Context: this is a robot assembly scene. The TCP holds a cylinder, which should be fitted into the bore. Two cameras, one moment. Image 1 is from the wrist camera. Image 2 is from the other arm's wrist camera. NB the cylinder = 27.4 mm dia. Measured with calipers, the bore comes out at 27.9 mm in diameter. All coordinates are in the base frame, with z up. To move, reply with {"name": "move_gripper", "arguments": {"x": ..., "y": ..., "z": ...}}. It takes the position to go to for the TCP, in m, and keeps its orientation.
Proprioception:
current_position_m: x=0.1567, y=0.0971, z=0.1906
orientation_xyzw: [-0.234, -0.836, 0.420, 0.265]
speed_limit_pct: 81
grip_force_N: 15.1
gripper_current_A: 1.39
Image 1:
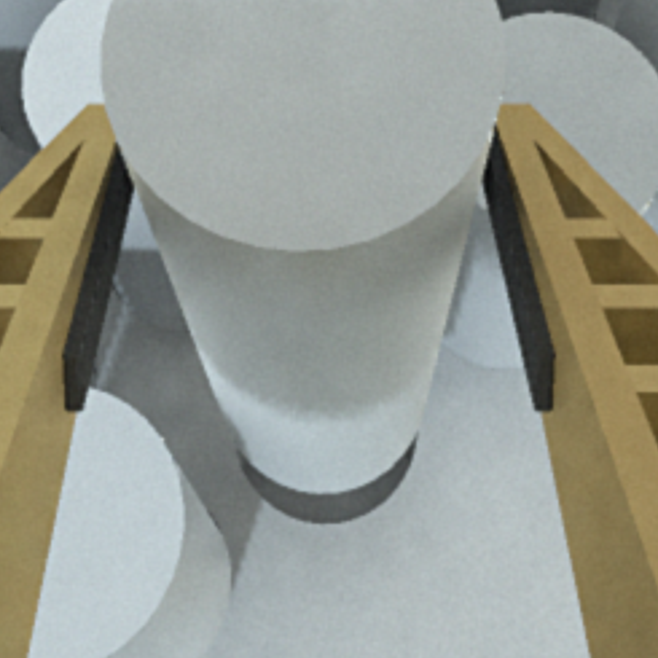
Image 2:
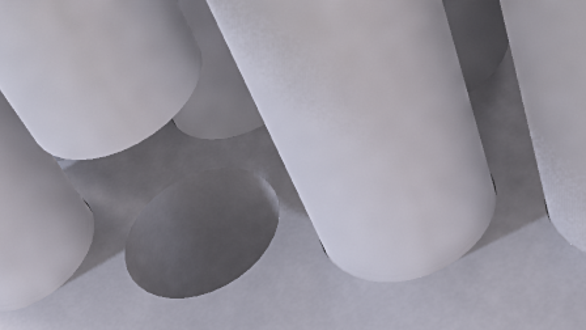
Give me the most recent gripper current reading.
1.39 A

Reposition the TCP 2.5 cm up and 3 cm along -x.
{"name": "move_gripper", "arguments": {"x": 0.1267, "y": 0.0971, "z": 0.2156}}
